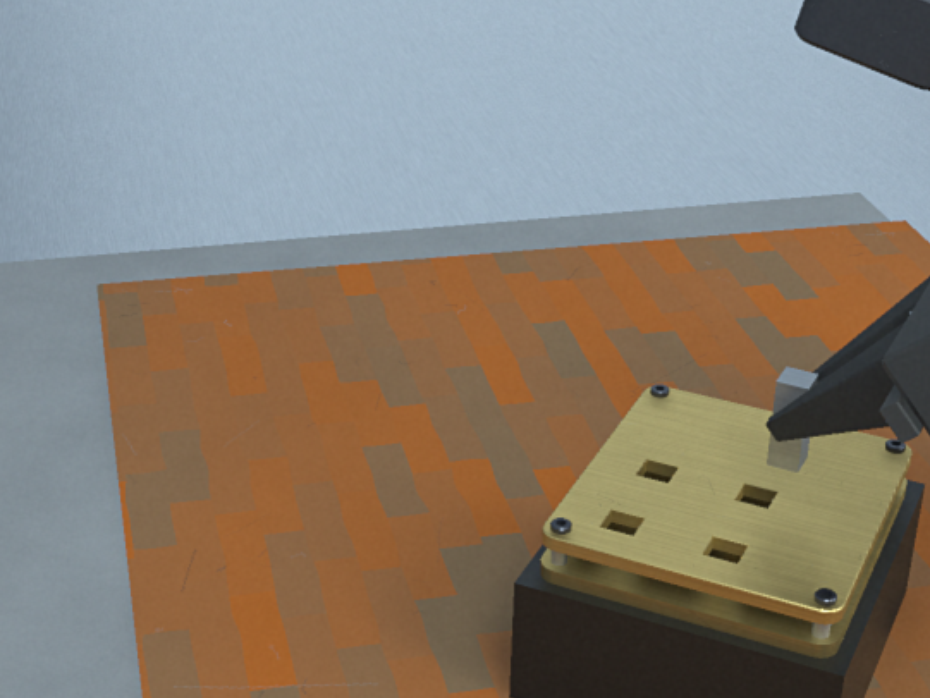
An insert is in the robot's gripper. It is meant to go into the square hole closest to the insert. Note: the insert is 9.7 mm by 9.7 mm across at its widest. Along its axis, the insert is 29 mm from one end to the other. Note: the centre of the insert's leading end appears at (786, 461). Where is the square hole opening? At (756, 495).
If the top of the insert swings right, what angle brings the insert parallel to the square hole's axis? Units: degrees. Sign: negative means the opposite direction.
0

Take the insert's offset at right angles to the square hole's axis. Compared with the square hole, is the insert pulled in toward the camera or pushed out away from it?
Pulled in

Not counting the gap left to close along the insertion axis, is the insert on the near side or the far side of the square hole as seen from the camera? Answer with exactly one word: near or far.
near

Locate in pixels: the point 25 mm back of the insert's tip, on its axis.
(796, 389)

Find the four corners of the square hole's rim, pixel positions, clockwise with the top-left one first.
(744, 483), (777, 491), (768, 508), (734, 499)

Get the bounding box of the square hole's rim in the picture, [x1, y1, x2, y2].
[734, 483, 777, 508]

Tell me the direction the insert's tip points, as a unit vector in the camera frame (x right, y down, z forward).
[-0.02, 0.87, 0.50]

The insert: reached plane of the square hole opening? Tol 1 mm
No

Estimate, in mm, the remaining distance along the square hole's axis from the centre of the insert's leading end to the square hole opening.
15 mm

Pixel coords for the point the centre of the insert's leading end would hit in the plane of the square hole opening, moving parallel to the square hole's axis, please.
(781, 501)

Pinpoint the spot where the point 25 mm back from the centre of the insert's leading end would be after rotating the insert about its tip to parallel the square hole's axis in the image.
(796, 388)

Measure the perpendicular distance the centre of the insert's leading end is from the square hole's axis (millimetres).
8 mm
